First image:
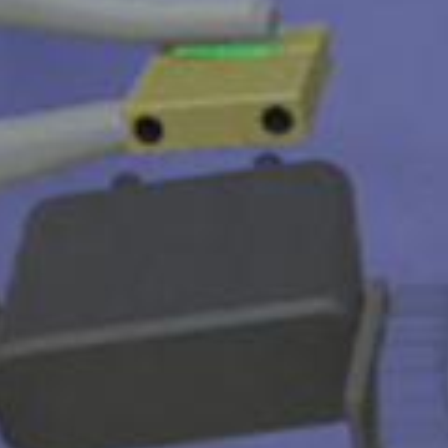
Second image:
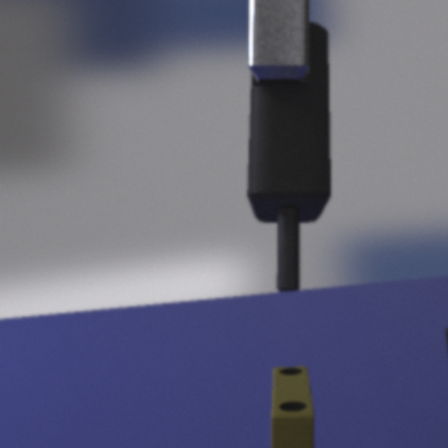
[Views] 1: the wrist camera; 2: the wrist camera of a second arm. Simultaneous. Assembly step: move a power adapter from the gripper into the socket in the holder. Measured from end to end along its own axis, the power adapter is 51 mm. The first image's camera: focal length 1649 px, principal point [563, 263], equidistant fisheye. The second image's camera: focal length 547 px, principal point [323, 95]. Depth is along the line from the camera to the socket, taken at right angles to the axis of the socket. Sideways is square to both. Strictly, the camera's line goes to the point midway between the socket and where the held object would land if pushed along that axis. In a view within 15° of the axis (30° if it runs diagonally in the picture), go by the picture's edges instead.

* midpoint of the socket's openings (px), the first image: [211, 125]
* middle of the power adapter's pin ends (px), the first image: [197, 175]
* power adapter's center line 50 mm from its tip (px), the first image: [178, 382]
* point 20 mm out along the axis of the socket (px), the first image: [181, 190]
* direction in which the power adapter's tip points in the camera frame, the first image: [-0.15, -0.48, 0.86]
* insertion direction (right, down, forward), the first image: [0.01, -0.50, 0.87]
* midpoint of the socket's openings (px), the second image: [291, 387]
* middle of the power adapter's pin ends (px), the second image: [287, 291]
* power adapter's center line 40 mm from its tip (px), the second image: [289, 104]
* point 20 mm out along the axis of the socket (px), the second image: [292, 280]
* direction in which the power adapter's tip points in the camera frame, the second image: [0.01, 0.94, -0.33]
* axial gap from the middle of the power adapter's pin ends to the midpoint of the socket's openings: 18 mm
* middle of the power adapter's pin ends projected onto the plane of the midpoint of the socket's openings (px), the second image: [286, 384]
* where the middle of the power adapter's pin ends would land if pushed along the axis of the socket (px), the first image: [223, 118]

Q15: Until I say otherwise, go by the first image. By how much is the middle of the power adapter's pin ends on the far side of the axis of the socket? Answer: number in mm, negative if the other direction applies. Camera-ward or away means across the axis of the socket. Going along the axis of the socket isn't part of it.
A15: -2

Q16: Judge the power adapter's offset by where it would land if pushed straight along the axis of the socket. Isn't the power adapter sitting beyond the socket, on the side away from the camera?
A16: No

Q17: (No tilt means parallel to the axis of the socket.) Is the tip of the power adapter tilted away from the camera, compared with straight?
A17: Yes

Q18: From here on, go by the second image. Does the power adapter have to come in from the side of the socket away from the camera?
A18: Yes

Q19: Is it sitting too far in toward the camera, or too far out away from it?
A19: Too far out away from it
